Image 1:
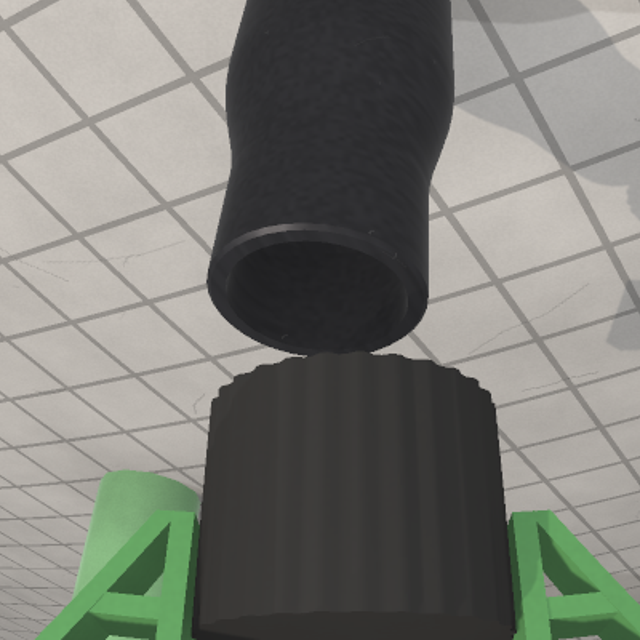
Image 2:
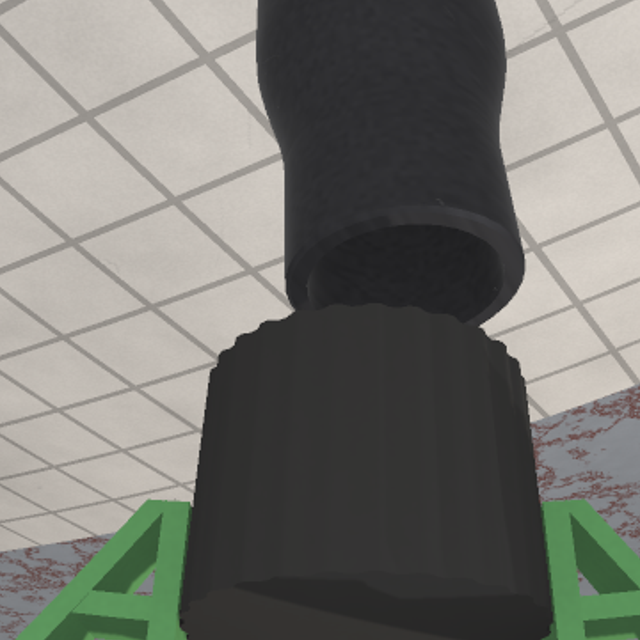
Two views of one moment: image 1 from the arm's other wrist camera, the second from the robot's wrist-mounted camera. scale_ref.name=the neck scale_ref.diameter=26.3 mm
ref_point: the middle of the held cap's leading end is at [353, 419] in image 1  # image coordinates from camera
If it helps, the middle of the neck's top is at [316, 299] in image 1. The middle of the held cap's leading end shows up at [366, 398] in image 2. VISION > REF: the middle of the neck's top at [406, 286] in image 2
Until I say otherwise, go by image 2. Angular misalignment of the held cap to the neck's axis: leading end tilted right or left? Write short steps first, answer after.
Leading end at [366, 398]
20 mm back along its center line: [366, 582]
If it were straight, that would be at [381, 587]
The difference has a component of 14.1 px left
At about 11.66 px/mm, that's 14.1 / 11.66 = 1.2 mm
Its rear end leans asin(1.2 / 20) = 3° that way, so its leading end points right
Answer: right
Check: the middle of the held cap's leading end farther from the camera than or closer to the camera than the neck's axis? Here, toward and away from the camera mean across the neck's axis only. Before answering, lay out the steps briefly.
Image 2: leading end at [366, 398], neck at [406, 286]
Image 1: leading end at [353, 419], neck at [316, 299]
Let g be the gap along the axis, d the offset away from image 2's camera, and s the offset to the right in image 2
s ≈ -5.1 mm
In image 2 it looks 10.8 mm out along the axis: 0.81 g + 0.58 d + 0.02 s = 10.8
In image 1 it looks 12.8 mm out along the axis: 0.81 g - 0.59 d + 0.1 s = 12.8
Solving: g = 14.9 mm, d = -2.1 mm
Answer: closer
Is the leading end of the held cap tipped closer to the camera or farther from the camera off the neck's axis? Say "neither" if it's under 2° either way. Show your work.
If it were straight, the held cap would be seen about 61° from end-on
It's seen about 57° from end-on
Its rear end leans 61 - 57 = 4° closer to the camera, so its leading end points farther from the camera
Answer: farther
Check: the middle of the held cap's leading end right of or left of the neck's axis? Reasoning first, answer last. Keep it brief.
Leading end at [366, 398], neck at [406, 286]
Gap along the axis ≈ 14.9 mm
Pushed straight on, it lands at [358, 278]
Its miss has a component of 47.6 px left
Scale that way ≈ 9.29 px/mm
Offset = 47.6 / 9.29 = 5.1 mm
Answer: left
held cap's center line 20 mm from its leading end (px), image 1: [353, 594]
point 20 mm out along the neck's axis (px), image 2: [424, 448]
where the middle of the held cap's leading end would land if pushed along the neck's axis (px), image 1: [360, 311]
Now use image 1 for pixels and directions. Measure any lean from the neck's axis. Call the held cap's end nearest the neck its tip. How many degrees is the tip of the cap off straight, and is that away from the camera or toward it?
3°, toward the camera
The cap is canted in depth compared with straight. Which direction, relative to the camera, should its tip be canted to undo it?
Away from the camera
